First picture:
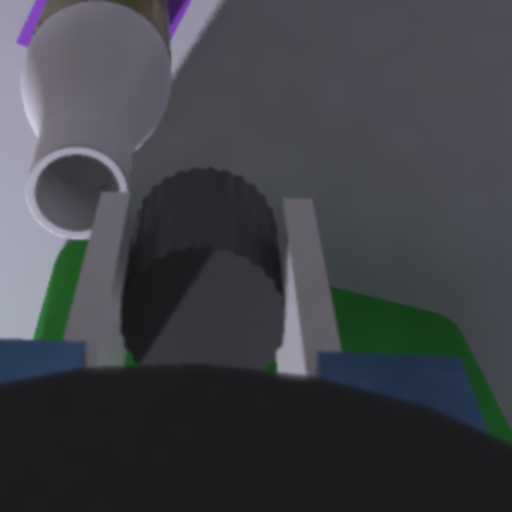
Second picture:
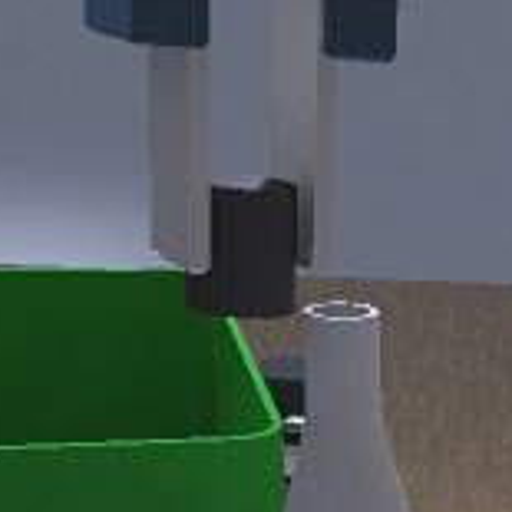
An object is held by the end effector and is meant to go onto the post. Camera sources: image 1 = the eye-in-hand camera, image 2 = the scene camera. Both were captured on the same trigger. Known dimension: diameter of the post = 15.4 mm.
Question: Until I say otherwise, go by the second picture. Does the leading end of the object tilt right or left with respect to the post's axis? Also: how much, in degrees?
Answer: 3.1 deg left
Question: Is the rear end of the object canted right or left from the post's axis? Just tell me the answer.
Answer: Right
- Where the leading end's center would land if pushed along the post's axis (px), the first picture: (204, 230)
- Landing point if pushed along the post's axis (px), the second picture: (241, 311)
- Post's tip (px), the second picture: (341, 310)
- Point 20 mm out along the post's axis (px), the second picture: (338, 212)
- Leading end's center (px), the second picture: (241, 307)
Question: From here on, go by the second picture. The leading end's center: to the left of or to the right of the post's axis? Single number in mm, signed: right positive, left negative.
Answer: -19.8
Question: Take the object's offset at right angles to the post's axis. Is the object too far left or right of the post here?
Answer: left
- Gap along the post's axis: 0.8 mm
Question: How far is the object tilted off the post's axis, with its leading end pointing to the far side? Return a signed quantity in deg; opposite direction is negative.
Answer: -1.4
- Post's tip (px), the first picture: (77, 193)
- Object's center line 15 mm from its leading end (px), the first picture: (203, 283)
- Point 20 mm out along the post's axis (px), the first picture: (66, 257)
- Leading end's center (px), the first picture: (205, 232)
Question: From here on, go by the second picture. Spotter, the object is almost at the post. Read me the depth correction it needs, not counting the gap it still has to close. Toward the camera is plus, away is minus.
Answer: -1.7 mm
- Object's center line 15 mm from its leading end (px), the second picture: (241, 232)
